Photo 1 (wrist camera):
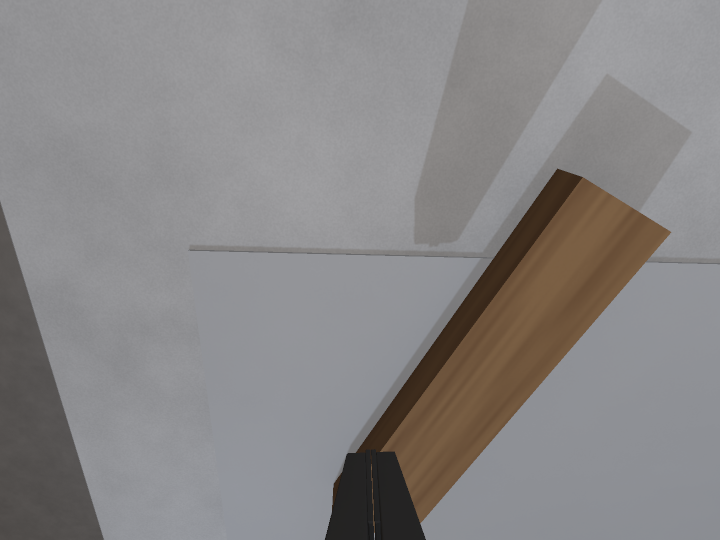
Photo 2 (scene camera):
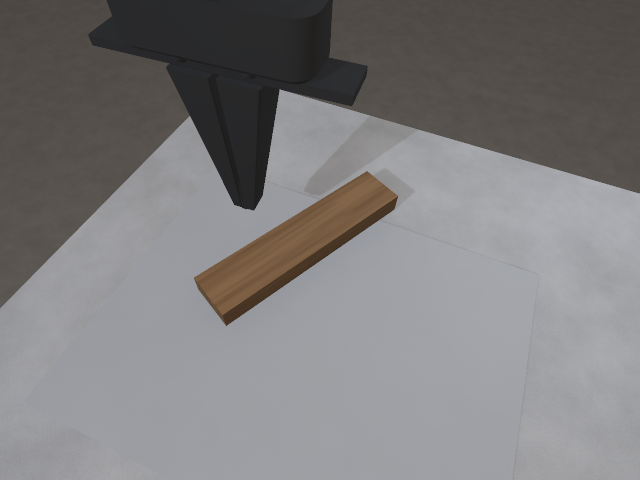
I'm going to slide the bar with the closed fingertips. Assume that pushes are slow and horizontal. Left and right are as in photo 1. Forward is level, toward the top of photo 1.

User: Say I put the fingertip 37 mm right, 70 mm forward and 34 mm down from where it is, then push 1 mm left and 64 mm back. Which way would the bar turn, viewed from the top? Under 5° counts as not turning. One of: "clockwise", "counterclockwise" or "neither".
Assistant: clockwise
